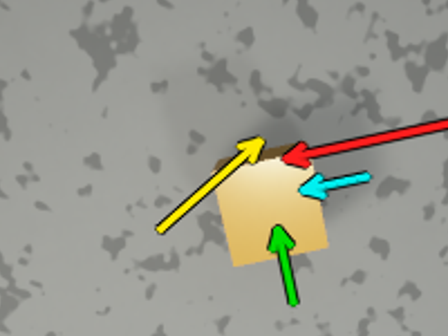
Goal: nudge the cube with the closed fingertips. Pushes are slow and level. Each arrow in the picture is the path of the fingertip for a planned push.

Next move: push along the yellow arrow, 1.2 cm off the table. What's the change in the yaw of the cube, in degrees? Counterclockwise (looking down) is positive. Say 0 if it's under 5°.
-50
